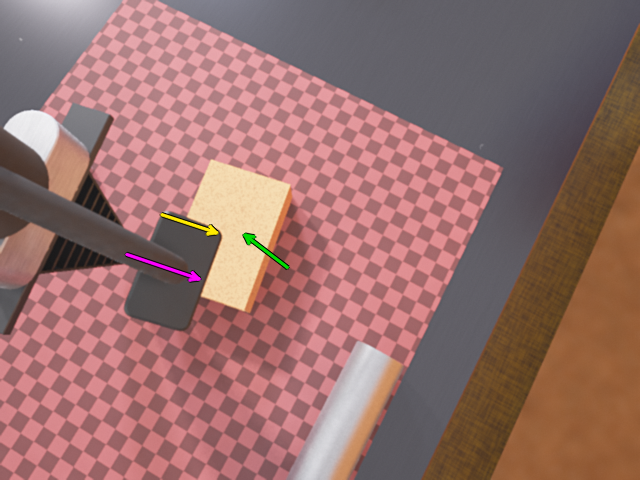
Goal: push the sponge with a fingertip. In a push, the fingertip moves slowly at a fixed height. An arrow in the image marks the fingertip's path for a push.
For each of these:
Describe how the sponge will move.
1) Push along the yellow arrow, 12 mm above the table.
It slides along with almost no turn.
